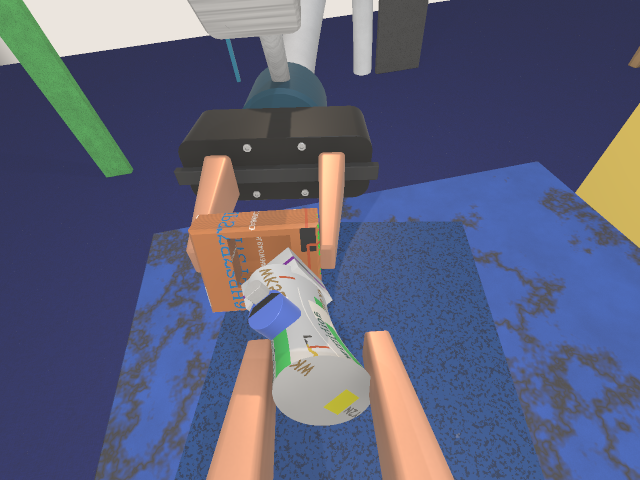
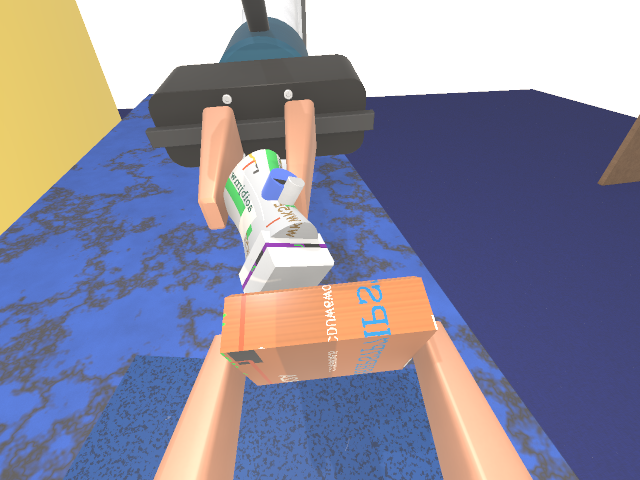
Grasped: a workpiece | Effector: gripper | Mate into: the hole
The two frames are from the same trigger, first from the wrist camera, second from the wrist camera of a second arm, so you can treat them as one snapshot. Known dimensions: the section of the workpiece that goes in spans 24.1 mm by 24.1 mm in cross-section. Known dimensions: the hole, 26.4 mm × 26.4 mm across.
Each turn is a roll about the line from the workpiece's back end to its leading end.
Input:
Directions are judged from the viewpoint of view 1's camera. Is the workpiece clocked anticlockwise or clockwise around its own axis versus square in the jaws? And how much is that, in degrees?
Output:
32° anticlockwise
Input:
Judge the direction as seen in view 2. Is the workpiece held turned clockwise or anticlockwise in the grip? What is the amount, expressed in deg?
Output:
32° clockwise
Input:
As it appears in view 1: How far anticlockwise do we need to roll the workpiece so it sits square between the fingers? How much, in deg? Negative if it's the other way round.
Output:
-32
